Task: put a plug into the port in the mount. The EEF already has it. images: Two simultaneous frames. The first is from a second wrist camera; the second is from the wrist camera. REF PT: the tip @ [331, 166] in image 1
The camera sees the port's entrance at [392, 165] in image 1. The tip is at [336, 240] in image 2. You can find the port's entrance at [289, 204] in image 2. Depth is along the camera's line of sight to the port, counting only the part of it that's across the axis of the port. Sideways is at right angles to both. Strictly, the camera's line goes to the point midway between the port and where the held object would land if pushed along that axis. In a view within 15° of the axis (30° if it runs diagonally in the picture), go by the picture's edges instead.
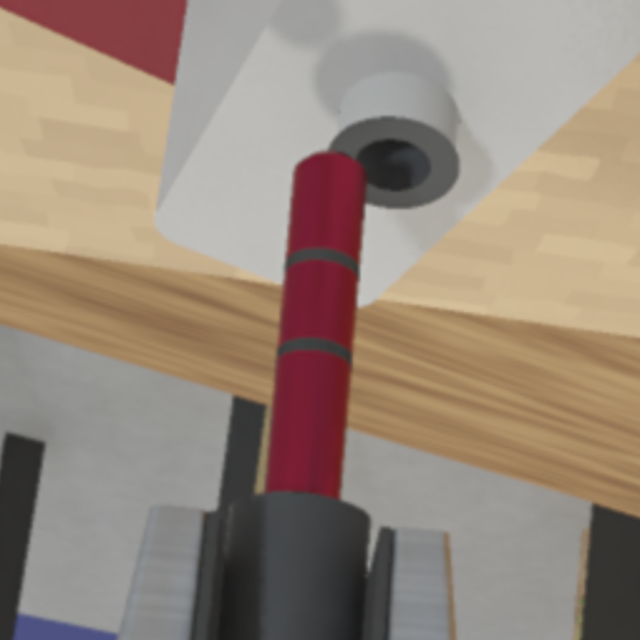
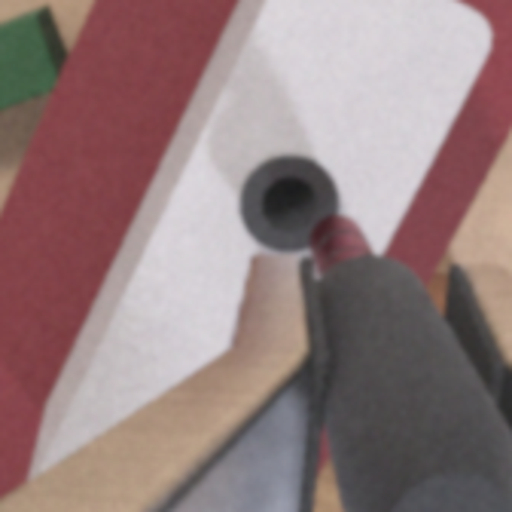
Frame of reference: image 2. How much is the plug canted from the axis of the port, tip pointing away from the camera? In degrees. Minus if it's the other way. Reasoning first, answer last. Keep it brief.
If it were straight, the plug would be seen about 18° from end-on
It's seen about 14° from end-on
Its tail end leans 18 - 14 = 4° toward the camera, so its tip points away from the camera
Answer: 4

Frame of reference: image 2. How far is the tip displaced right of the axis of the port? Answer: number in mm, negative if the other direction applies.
3.4

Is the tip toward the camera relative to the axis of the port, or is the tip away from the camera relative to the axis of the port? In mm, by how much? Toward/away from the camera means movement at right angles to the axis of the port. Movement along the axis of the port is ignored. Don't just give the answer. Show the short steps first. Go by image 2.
Image 2: tip at [336, 240], port at [289, 204]
Image 1: tip at [331, 166], port at [392, 165]
Let g be the gap along the axis, d the offset away from image 2's camera, and s the offset to the right in image 2
s ≈ 3.4 mm
In image 2 it looks 5.5 mm out along the axis: 0.27 g + 0.96 d - 0.04 s = 5.5
In image 1 it looks 0.6 mm out along the axis: 0.8 g - 0.56 d + 0.23 s = 0.6
Solving: g = 3.2 mm, d = 5.0 mm
Answer: Away, 5.0 mm

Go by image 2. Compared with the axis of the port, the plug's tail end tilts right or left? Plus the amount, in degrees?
Left, 1°

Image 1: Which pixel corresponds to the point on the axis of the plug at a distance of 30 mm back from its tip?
[300, 515]

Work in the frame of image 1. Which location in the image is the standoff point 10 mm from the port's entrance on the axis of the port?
[380, 270]

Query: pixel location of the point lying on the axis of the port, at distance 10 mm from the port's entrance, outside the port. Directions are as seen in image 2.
[298, 228]

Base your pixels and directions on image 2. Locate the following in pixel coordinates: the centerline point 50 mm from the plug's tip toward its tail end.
[399, 398]

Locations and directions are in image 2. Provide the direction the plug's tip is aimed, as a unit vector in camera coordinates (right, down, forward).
[0.07, -0.29, 0.95]

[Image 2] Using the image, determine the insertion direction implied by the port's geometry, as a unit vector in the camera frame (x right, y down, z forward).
[0.04, -0.35, 0.94]

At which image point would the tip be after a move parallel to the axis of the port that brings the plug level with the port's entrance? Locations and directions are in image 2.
[332, 232]

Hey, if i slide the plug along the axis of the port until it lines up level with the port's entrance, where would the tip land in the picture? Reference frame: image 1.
[335, 132]

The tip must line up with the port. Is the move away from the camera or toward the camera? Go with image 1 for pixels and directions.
Away

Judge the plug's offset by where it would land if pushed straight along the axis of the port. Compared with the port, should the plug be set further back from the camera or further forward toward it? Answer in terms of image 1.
Further back

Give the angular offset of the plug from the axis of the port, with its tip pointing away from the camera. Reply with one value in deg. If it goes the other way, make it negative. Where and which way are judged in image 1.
-3

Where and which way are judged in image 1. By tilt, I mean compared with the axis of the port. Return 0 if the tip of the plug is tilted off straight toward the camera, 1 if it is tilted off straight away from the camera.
0
